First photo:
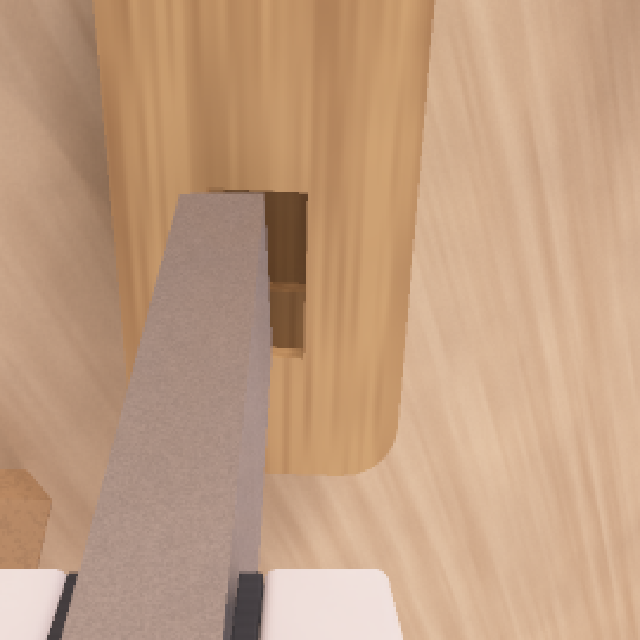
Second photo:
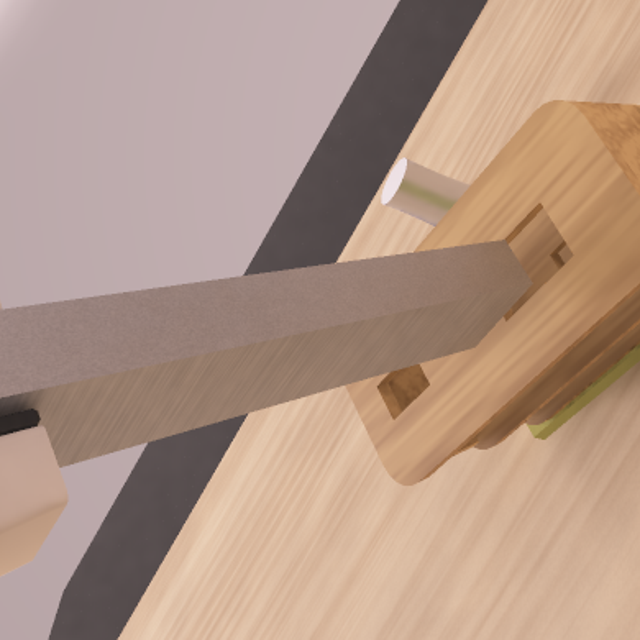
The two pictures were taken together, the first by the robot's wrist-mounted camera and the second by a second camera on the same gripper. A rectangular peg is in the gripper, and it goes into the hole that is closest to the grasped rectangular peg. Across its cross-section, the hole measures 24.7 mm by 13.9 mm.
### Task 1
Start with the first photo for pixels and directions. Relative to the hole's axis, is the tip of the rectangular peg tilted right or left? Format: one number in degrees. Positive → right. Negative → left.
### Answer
-1.3
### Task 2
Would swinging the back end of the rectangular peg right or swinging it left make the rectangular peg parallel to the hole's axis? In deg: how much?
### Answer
left, 1.3 degrees
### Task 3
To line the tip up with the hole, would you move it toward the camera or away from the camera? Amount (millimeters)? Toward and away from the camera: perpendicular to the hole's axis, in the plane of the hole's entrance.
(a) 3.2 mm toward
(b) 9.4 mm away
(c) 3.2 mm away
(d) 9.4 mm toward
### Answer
c
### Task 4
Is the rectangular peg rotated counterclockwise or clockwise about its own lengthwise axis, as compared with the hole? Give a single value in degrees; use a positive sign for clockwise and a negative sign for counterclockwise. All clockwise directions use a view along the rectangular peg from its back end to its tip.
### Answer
-2.7
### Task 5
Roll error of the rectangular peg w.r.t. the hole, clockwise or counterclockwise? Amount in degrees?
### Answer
counterclockwise, 2.7 degrees
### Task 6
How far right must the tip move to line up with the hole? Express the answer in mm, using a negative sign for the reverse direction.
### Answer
4.2
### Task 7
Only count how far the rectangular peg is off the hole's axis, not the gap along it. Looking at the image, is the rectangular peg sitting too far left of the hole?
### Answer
Yes
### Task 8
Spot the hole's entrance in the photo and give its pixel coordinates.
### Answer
(258, 277)
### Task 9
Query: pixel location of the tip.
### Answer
(227, 275)
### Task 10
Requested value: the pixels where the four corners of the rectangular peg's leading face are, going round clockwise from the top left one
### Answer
(179, 193), (264, 193), (271, 350), (194, 350)
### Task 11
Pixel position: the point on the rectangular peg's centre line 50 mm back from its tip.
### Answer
(200, 467)
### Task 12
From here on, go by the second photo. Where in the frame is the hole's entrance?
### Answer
(522, 262)
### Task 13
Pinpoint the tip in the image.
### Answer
(489, 294)
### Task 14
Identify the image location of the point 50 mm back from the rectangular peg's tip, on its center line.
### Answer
(247, 347)
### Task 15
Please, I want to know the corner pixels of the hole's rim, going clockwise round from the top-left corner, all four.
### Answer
(539, 201), (573, 255), (506, 321), (476, 269)
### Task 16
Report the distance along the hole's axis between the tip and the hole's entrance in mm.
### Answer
9.3 mm
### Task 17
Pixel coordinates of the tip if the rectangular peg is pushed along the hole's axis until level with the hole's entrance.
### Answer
(520, 286)
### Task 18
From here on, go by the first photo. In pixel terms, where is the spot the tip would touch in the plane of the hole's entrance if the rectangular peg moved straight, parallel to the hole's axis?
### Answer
(233, 250)
